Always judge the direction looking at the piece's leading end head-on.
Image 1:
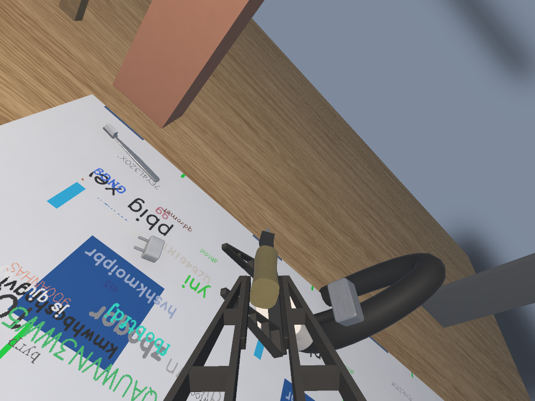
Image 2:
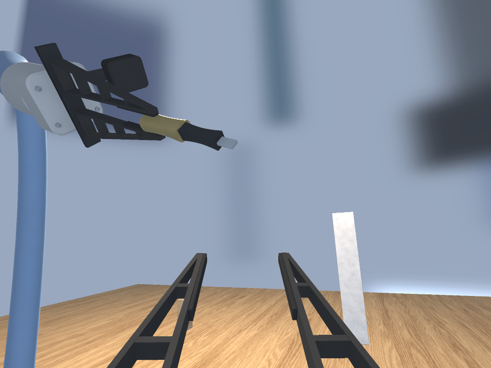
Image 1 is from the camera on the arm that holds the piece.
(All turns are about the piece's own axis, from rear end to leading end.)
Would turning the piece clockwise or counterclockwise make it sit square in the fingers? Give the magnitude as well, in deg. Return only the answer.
15° clockwise
